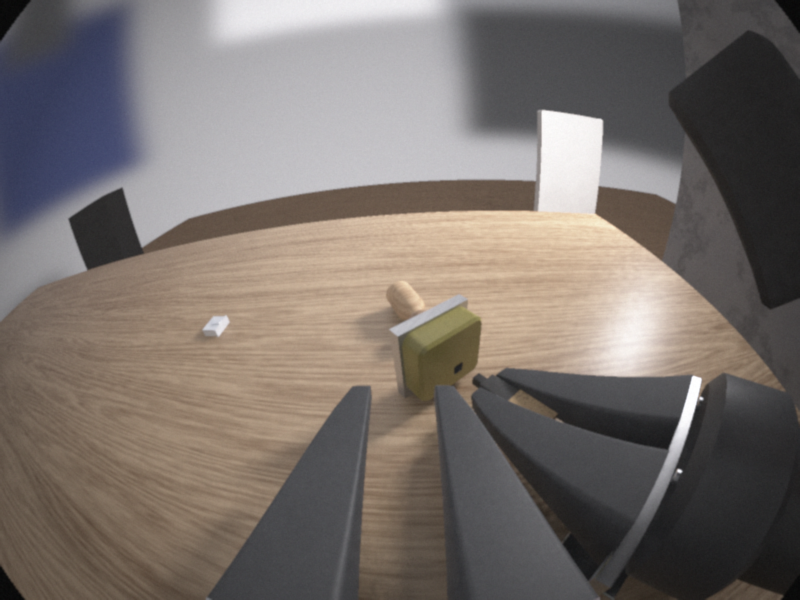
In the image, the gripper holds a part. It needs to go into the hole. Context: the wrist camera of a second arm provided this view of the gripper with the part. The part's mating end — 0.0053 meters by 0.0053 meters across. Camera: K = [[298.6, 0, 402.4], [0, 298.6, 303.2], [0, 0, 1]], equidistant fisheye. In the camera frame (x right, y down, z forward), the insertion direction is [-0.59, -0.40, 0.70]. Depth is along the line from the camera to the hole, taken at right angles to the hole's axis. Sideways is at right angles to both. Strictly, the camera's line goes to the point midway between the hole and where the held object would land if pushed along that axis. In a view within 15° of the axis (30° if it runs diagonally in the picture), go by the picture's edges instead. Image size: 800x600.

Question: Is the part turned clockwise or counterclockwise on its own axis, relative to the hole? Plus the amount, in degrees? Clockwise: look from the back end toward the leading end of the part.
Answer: Unclear from this view: somewhere between 16 deg clockwise and 30 deg counterclockwise. A closer look or another angle would help.
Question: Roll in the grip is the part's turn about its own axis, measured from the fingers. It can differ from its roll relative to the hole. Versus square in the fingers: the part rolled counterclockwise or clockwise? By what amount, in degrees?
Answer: Hard to tell from this view: probably between 30 deg clockwise and 15 deg counterclockwise. I'd look again from closer, or from another side.
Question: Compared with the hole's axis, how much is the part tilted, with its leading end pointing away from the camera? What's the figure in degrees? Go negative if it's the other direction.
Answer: 3
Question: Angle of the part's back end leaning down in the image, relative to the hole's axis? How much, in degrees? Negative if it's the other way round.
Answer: -2
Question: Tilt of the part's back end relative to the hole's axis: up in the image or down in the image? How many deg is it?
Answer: up, 2 deg
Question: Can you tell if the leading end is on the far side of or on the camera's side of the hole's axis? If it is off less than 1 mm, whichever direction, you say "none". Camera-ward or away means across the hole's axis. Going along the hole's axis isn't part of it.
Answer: none
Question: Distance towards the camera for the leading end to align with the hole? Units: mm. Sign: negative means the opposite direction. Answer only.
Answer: 0
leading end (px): (475, 378)
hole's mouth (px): (458, 368)
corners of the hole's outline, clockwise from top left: (454, 367), (462, 361), (462, 369), (454, 374)
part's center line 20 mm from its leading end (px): (505, 398)
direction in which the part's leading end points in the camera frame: [-0.58, -0.35, 0.74]
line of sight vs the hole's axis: 61 deg
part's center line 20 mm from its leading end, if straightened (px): (505, 400)
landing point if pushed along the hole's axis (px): (459, 366)
